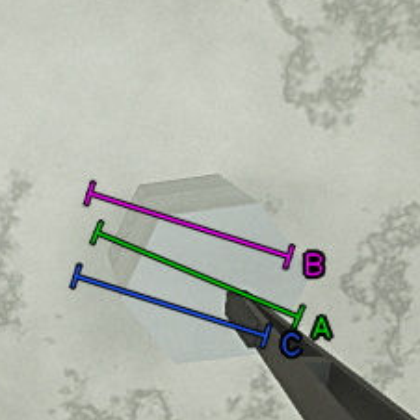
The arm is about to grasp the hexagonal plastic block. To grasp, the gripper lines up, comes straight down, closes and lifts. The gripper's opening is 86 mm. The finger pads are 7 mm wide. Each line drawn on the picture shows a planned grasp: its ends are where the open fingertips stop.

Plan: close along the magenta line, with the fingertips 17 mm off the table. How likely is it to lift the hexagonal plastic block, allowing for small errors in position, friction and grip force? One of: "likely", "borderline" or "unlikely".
likely
